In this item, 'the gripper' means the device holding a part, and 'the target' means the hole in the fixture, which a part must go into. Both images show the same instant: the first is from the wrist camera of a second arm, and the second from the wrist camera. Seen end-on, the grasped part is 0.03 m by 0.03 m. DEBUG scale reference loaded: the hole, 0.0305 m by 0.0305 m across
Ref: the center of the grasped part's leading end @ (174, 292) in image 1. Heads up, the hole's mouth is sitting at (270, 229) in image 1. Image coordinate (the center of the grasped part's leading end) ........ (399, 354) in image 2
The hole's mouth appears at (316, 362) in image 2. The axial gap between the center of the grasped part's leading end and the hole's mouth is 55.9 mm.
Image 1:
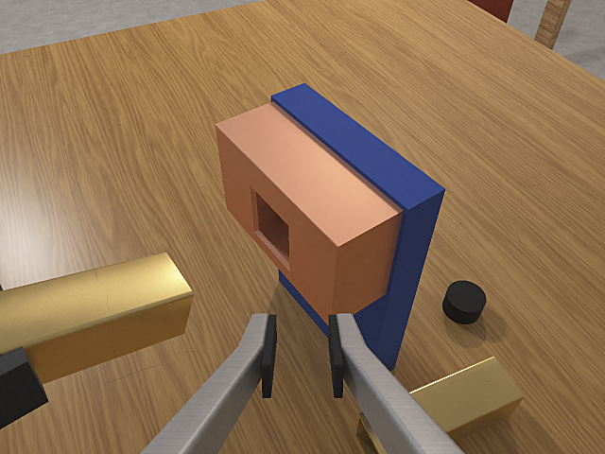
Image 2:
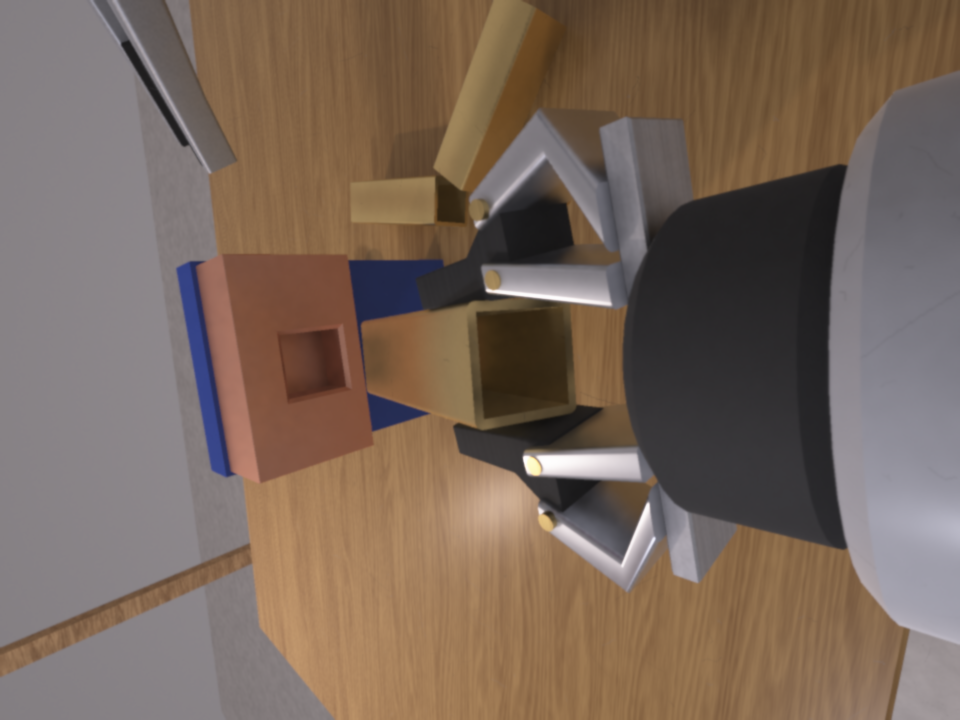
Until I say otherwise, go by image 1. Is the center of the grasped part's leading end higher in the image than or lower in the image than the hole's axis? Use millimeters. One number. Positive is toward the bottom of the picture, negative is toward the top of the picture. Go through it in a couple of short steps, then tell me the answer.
Leading end at (174, 292), hole at (270, 229)
Gap along the axis ≈ 55.9 mm
Pushed straight in, it lands at (272, 242)
Its miss has a component of 12.8 px toward the bottom of the picture
Scale that way ≈ 1.94 px/mm
Offset = 12.8 / 1.94 = 6.6 mm
=> 6.6

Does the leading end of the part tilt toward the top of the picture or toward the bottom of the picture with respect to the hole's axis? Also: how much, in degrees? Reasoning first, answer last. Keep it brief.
Leading end at (174, 292)
50 mm back along its center line: (64, 325)
If it were straight, that would be at (69, 346)
The difference has a component of 21.2 px toward the top of the picture
At about 2.35 px/mm, that's 21.2 / 2.35 = 9.0 mm
Its rear end leans asin(9.0 / 50) = 10° that way, so its leading end points toward the bottom of the picture
=> Down, 10 degrees

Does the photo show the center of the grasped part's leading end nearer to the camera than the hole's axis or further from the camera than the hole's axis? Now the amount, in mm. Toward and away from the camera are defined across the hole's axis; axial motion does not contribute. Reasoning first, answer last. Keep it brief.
Image 1: leading end at (174, 292), hole at (270, 229)
Image 2: leading end at (399, 354), hole at (316, 362)
Let g be the gap along the axis, d the offset away from image 1's camera, and s the offset downward in image 1
s ≈ 6.6 mm
In image 1 it looks 54.3 mm out along the axis: 0.94 g + 0.35 d = 54.3
In image 2 it looks 33.0 mm out along the axis: 0.46 g + 0.77 d + 0.44 s = 33.0
Solving: g = 55.6 mm, d = 5.9 mm
=> Further, 5.9 mm

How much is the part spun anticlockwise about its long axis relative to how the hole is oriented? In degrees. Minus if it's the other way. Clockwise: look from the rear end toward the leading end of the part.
-3

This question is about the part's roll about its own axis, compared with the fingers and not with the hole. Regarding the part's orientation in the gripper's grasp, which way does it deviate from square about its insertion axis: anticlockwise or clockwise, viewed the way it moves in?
Clockwise

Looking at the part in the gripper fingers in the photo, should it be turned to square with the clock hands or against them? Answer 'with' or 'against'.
against

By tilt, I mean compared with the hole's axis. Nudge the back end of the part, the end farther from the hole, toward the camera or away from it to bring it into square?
Away from it

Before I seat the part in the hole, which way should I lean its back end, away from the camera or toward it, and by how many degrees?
Away from the camera, by 15 degrees.
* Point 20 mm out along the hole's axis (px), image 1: (236, 246)
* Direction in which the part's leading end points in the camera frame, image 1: [0.76, -0.19, 0.62]
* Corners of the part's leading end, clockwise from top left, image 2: (360, 320), (429, 316), (434, 385), (367, 394)
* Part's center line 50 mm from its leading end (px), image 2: (448, 356)
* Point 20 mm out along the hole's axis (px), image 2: (337, 361)
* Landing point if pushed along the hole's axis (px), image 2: (331, 356)
